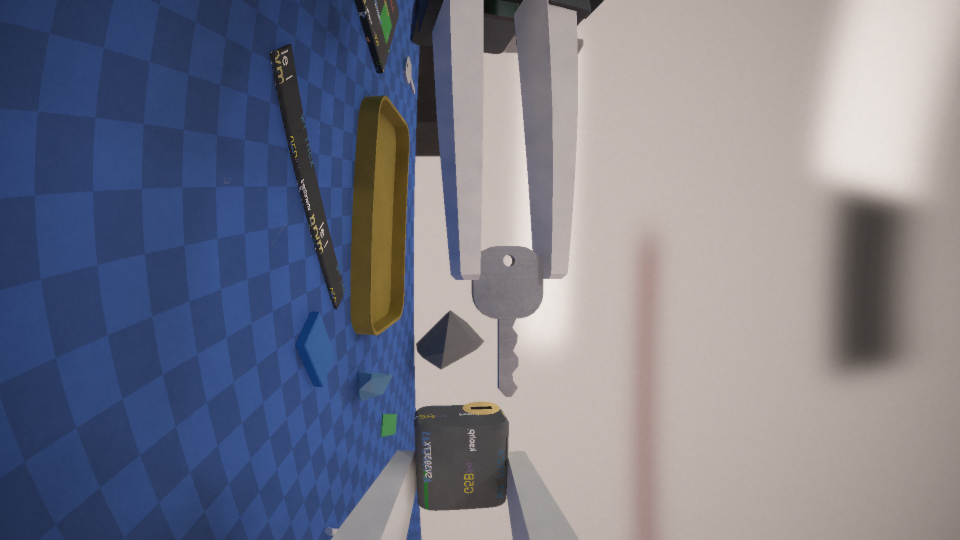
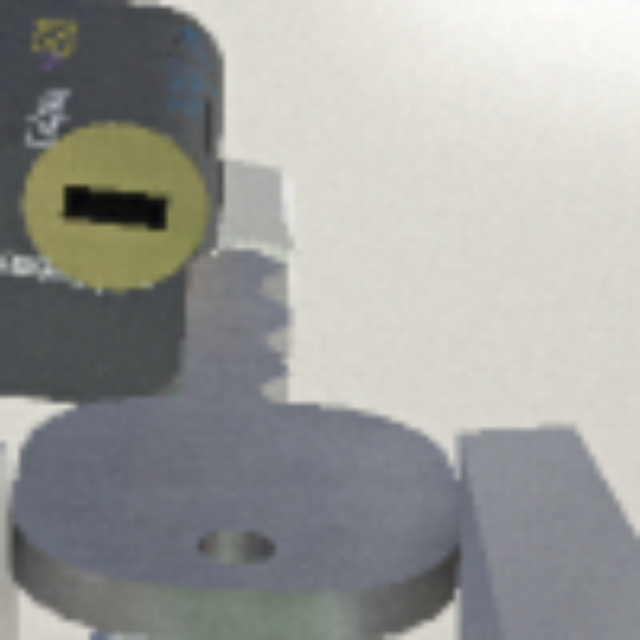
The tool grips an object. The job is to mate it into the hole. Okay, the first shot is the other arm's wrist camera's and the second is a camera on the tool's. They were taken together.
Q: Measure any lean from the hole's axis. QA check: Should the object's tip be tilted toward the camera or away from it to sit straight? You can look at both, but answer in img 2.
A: The tip should be tilted 3° toward the camera.
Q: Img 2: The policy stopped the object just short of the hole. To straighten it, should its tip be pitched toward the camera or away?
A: Its tip should be pitched toward the camera.
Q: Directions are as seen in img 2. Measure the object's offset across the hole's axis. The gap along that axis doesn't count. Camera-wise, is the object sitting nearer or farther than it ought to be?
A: farther
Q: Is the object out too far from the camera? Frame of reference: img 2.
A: Yes
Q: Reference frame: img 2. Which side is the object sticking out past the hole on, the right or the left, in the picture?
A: right
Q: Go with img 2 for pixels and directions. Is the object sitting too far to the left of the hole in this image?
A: No
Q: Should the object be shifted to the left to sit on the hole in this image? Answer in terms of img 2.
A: Yes
